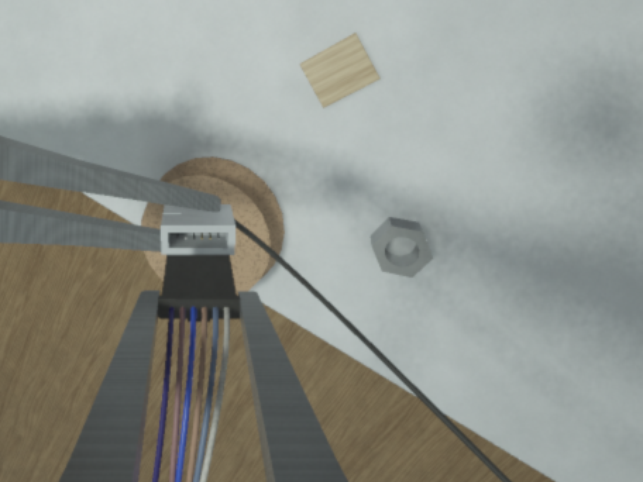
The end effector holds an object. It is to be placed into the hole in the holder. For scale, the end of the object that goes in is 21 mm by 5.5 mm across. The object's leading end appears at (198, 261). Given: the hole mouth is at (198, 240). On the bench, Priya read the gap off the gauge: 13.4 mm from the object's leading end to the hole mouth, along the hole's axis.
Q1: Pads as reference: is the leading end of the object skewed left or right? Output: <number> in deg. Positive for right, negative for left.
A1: 0

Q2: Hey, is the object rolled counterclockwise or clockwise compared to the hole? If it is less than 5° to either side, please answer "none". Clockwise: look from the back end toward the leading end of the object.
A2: none

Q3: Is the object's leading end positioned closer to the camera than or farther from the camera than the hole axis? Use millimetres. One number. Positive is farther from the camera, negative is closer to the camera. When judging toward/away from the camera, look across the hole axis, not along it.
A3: 2

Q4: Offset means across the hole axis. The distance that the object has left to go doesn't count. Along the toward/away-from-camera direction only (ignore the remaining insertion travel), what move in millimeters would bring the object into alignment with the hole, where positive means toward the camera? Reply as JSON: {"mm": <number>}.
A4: {"mm": 2}

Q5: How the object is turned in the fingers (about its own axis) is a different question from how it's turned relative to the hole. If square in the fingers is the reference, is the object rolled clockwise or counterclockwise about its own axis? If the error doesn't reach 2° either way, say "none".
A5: none

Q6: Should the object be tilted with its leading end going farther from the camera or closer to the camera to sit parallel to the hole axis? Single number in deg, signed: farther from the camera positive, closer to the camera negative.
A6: 0

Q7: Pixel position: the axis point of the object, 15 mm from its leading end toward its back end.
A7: (198, 283)

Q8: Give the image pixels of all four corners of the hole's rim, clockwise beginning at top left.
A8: (168, 232), (228, 232), (228, 248), (168, 248)

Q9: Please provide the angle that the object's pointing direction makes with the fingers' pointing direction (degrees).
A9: 0

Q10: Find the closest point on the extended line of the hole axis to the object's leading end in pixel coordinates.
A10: (198, 256)

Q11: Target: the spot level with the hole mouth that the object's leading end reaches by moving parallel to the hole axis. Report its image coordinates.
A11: (197, 245)

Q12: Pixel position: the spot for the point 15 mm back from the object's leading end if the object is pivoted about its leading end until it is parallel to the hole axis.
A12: (198, 283)
